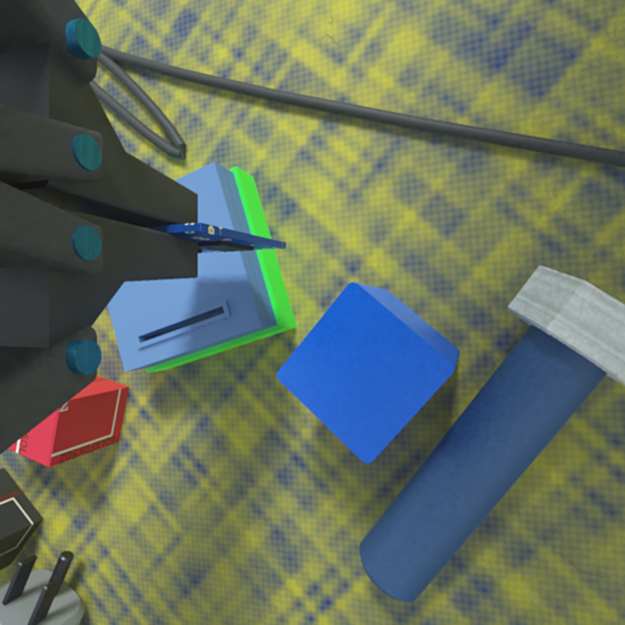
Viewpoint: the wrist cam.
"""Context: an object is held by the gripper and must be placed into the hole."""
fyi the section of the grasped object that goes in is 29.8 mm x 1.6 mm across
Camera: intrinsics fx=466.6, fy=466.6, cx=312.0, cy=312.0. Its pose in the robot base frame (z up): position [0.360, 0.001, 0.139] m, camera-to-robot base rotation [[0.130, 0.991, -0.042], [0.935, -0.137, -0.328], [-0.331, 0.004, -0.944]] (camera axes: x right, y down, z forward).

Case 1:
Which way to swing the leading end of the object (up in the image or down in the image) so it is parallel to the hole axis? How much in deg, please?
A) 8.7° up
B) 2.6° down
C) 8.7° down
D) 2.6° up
B

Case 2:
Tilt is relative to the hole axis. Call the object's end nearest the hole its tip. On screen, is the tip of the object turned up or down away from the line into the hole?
up

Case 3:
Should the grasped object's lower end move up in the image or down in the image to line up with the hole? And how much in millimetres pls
Down, 22.2 mm

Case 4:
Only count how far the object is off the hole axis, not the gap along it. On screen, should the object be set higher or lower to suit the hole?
lower

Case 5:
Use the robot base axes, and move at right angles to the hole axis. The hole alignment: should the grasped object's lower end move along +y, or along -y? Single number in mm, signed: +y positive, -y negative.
-24.3

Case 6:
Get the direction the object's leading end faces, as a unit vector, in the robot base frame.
[-0.04, 0.02, -1.00]

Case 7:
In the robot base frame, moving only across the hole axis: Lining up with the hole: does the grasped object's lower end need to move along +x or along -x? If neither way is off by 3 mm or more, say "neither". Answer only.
+x

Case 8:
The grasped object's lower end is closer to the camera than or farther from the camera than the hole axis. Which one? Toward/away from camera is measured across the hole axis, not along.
Closer

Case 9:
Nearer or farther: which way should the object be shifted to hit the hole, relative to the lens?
Farther

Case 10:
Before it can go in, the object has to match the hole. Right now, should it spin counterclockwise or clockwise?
counterclockwise

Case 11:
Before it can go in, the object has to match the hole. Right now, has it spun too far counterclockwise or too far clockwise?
clockwise

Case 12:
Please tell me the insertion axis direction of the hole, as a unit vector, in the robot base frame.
[0.00, 0.00, -1.00]

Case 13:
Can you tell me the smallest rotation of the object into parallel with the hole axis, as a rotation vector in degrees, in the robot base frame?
[-1, -2, 0]
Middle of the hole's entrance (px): [179, 325]
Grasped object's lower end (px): [233, 248]
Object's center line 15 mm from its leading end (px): [200, 243]
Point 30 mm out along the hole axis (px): [101, 329]
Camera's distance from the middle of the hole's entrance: 14.1 cm
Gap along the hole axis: 7.3 mm
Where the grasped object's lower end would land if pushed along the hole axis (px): [246, 251]
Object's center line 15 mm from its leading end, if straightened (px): [201, 240]
